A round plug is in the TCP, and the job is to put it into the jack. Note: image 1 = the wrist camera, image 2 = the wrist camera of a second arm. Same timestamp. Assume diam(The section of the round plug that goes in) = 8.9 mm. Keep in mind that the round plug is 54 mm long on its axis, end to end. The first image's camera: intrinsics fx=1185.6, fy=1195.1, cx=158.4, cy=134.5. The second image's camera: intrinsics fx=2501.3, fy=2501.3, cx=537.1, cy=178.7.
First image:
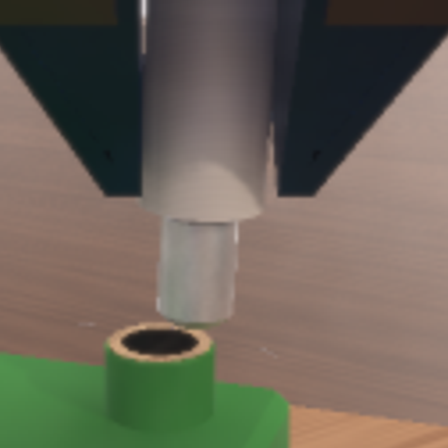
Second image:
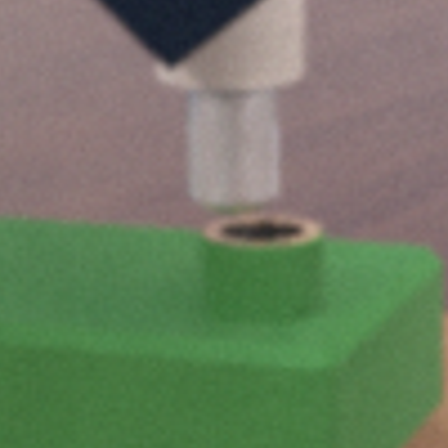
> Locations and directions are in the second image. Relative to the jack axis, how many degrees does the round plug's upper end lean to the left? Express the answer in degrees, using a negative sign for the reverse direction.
1
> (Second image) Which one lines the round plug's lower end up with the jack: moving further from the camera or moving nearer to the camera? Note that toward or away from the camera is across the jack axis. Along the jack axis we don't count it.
further
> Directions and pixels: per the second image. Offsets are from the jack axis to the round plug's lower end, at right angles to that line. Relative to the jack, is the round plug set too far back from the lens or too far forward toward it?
Too far forward toward the lens, 4.0 mm.
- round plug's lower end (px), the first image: (194, 320)
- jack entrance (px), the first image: (159, 341)
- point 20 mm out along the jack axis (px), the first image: (159, 178)
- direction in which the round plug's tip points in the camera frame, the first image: [-0.05, 0.98, 0.21]
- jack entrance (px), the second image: (262, 231)
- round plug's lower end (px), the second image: (235, 205)
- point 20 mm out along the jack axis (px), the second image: (260, 43)
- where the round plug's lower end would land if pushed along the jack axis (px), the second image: (235, 240)
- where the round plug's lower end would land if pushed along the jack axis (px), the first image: (194, 350)
